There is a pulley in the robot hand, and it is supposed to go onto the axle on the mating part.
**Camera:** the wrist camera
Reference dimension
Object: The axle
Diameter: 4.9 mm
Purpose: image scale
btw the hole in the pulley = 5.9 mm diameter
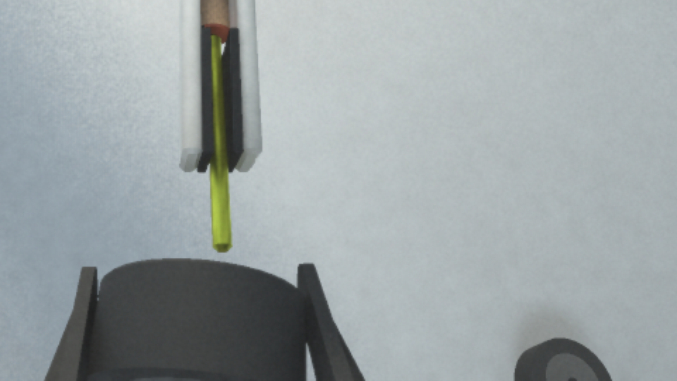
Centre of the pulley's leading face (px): (202, 292)
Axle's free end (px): (222, 251)
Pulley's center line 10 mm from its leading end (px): (198, 343)
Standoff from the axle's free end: 14 mm
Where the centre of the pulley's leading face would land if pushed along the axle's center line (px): (200, 226)
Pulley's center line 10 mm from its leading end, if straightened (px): (204, 344)
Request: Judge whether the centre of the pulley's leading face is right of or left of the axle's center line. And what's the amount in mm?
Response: 5 mm left
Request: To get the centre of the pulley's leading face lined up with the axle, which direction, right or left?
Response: Right
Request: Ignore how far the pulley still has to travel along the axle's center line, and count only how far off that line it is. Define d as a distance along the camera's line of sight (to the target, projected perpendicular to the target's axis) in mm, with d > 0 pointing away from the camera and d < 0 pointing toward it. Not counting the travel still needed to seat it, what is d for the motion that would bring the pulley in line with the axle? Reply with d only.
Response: 17
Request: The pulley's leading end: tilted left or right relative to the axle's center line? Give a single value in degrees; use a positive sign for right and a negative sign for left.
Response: 6.2
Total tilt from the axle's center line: 6.3°
